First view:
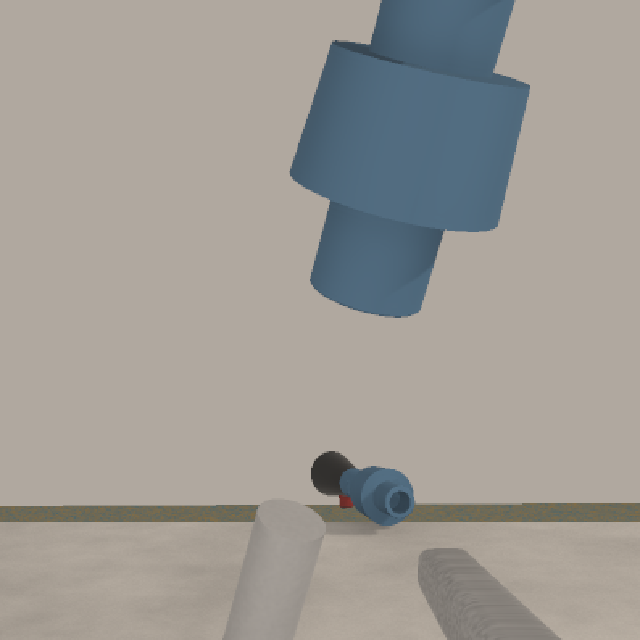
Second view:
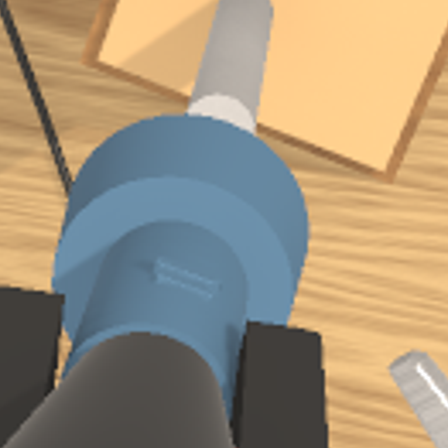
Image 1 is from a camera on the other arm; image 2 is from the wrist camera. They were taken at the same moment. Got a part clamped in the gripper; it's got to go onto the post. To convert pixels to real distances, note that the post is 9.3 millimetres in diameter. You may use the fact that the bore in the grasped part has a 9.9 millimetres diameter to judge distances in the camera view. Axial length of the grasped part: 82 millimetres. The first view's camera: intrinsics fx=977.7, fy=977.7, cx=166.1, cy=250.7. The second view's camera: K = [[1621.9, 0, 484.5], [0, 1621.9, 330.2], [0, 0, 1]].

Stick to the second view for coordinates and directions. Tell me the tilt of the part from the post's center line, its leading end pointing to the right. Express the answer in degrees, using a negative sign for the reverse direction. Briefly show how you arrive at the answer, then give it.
Leading end at (199, 188)
50 mm back along its center line: (148, 386)
If it were straight, that would be at (151, 387)
The difference has a component of 3.3 px to the left
At about 12.02 px/mm, that's 3.3 / 12.02 = 0.3 mm
Its back end leans asin(0.3 / 50) = 0° that way
=> 0
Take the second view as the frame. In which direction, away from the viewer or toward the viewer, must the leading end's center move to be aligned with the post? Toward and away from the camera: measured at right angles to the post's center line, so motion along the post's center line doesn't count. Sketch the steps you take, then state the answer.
The second view: leading end at (199, 188), post at (219, 128)
The first view: leading end at (364, 294), post at (291, 519)
Let g be the gap along the axis, d the offset away from the second view's camera, and s the offset to the right in the second view
s ≈ -0.7 mm
In the second view it looks 7.0 mm out along the axis: 0.31 g + 0.95 d + 0.01 s = 7.0
In the first view it looks 28.8 mm out along the axis: 0.85 g - 0.43 d - 0.29 s = 28.8
Solving: g = 32.1 mm, d = -3.1 mm
=> away
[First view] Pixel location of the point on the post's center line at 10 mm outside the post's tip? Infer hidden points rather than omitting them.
(309, 454)
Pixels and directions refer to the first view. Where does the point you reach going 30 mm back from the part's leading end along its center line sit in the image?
(431, 56)
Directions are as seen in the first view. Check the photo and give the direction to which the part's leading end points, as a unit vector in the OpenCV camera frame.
[-0.20, 0.93, 0.31]
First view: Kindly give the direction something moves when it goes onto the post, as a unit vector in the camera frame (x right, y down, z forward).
[-0.20, 0.93, 0.31]
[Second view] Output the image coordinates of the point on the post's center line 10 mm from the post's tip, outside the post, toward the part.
(213, 153)
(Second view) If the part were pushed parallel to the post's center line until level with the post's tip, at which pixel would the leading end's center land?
(218, 105)
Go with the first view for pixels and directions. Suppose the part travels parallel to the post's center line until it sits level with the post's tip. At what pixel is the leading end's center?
(302, 510)
